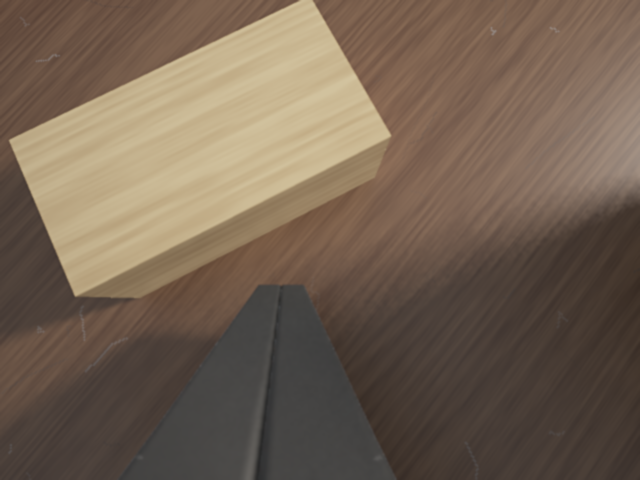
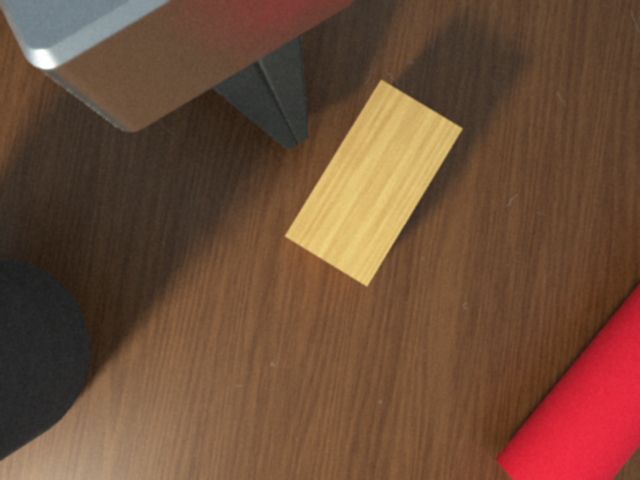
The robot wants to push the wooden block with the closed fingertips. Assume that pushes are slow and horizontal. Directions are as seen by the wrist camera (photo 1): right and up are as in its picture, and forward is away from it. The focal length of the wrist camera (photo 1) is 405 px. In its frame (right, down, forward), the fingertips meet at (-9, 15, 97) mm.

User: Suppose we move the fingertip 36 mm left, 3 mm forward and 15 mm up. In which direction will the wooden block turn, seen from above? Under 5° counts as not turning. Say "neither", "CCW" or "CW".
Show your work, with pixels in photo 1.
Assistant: The push goes from (283, 300) to (137, 240).
In photo 1, it goes mostly left.
The center of mass is at (216, 161).
The push's line passes below the center of mass.
Pushing left, below the center of mass, turns it clockwise.
Answer: CW

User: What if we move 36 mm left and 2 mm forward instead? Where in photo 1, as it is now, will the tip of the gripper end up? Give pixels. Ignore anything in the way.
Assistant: (135, 299)

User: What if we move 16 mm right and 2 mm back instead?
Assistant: (352, 301)
